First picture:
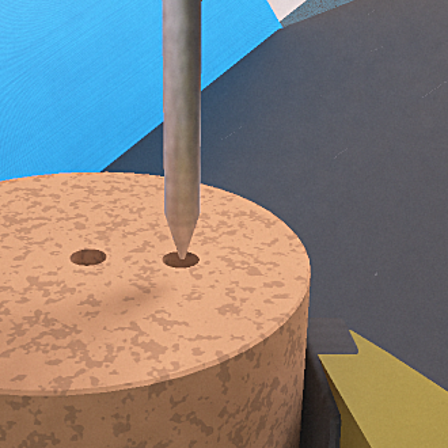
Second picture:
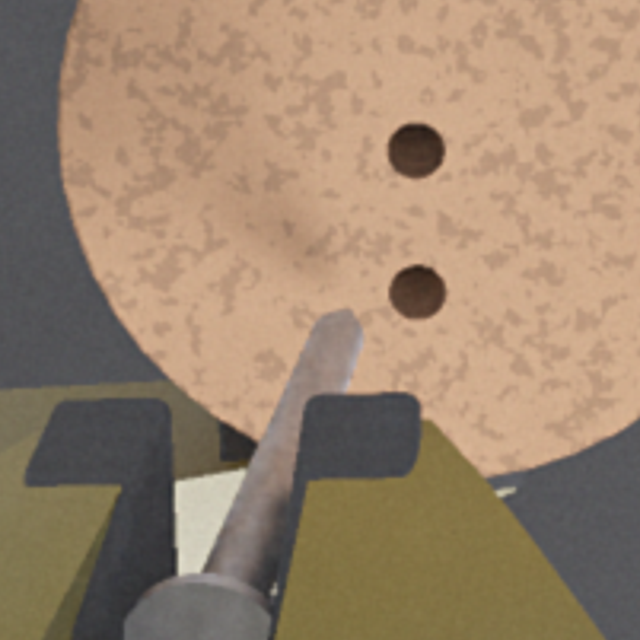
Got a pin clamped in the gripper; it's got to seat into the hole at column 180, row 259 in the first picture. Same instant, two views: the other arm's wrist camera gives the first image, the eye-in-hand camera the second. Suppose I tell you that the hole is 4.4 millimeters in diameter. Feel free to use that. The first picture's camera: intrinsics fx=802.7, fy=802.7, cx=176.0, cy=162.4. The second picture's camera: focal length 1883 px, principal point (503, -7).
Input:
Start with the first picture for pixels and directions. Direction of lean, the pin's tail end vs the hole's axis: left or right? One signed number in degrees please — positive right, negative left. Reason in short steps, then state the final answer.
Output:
Tip at (182, 258)
20 mm back along its center line: (182, 85)
If it were straight, that would be at (183, 80)
The difference has a component of 1.1 px left
At about 9.98 px/mm, that's 1.1 / 9.98 = 0.1 mm
Its tail end leans asin(0.1 / 20) = 0° that way
So: 0
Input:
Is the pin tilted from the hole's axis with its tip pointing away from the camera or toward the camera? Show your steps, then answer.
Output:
If it were straight, the pin would be seen about 63° from end-on
It's seen about 58° from end-on
Its tail end leans 63 - 58 = 5° toward the camera, so its tip points away from the camera
So: away
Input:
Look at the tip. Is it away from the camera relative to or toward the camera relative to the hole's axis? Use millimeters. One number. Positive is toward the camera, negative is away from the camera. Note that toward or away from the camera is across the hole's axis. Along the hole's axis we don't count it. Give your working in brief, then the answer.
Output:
The first picture: tip at (182, 258), hole at (180, 259)
The second picture: tip at (348, 310), hole at (417, 292)
Let g be the gap along the axis, d the offset away from the first picture's camera, and s the offset to the right in the first picture
s ≈ 0.2 mm
In the first picture it looks 0.1 mm out along the axis: 0.89 g + 0.45 d = 0.1
In the second picture it looks -5.0 mm across the axis (right is positive): 1.0 d + 0.07 s = -5.0
Solving: g = 2.6 mm, d = -5.0 mm
So: 5.0
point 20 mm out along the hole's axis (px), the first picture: (181, 93)
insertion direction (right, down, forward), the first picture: [0.00, 0.94, 0.34]
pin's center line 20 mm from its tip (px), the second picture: (305, 414)
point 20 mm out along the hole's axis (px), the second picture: (415, 391)
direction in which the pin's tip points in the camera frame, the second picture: [0.05, -0.16, 0.99]
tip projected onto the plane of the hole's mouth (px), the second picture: (349, 298)
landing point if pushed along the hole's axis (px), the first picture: (182, 280)
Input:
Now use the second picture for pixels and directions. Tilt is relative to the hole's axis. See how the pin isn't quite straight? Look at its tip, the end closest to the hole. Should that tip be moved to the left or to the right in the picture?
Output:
Left
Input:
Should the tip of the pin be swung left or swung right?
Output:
It should be swung left.
